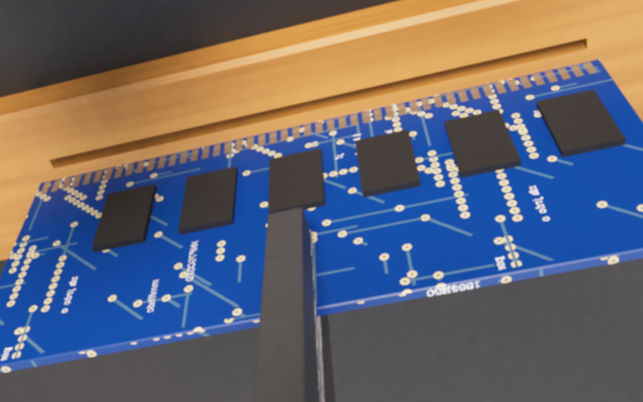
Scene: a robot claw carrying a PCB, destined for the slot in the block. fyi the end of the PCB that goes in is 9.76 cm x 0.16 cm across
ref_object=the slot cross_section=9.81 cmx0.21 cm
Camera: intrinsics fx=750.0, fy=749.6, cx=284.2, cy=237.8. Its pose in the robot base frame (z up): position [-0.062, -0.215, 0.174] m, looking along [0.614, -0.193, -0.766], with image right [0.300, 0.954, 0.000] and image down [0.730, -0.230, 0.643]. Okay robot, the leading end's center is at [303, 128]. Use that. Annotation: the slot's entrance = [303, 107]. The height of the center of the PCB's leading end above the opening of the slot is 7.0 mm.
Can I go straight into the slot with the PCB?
Yes. It's lined up and straight, so push it straight in.
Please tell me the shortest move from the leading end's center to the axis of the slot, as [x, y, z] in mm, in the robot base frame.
[0.1, 0.1, 0.0]
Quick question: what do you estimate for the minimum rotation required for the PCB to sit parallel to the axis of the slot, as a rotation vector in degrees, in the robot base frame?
[0, 0, 0]
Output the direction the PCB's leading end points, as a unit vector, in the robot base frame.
[0.00, 0.00, -1.00]
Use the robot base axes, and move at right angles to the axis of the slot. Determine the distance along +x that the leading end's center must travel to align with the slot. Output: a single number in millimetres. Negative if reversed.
0.1
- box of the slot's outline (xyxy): [59, 41, 574, 166]
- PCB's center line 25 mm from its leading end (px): [307, 218]
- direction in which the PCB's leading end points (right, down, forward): [0.00, -0.64, 0.77]
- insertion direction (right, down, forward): [0.00, -0.64, 0.77]
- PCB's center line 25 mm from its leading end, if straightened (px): [307, 218]
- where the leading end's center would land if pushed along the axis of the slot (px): [302, 107]
